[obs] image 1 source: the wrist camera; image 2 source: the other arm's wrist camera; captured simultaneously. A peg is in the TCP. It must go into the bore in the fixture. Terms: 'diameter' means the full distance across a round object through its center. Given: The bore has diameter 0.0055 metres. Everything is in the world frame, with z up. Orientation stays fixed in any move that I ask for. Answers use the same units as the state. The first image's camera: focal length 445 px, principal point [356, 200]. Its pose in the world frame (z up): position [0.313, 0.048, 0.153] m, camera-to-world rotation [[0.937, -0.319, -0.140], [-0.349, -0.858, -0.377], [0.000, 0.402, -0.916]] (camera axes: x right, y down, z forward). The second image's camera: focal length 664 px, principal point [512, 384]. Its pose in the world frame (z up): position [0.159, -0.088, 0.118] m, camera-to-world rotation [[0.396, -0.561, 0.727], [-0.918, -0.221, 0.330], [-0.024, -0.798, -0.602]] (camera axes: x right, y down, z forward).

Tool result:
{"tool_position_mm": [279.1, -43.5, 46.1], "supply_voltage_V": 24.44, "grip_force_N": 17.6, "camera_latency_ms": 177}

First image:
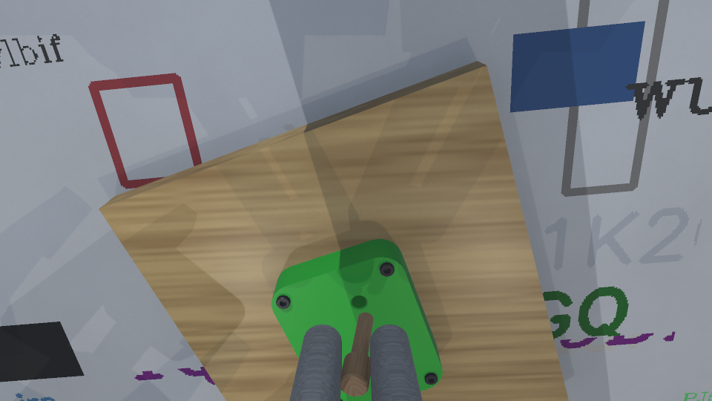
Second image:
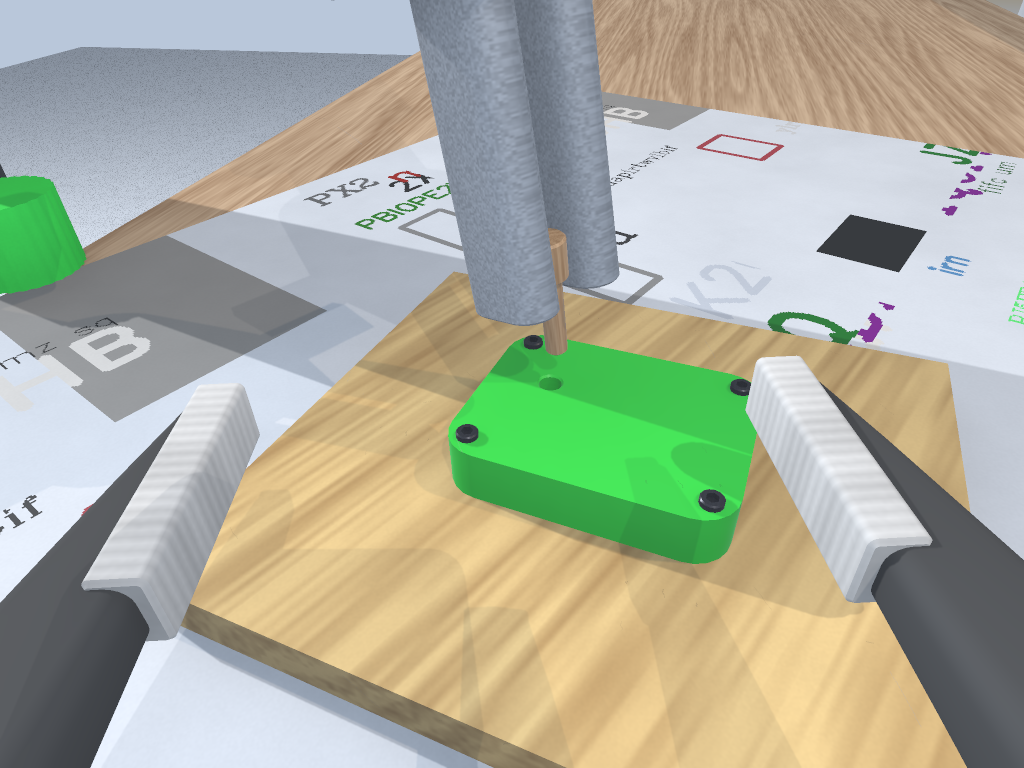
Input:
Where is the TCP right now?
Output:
[279.1, -43.5, 46.1]

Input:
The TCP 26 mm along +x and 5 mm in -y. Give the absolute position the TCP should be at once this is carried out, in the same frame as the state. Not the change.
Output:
[305.1, -48.5, 46.1]

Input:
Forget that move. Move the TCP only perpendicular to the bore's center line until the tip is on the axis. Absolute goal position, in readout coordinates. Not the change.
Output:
[276.9, -42.8, 46.1]
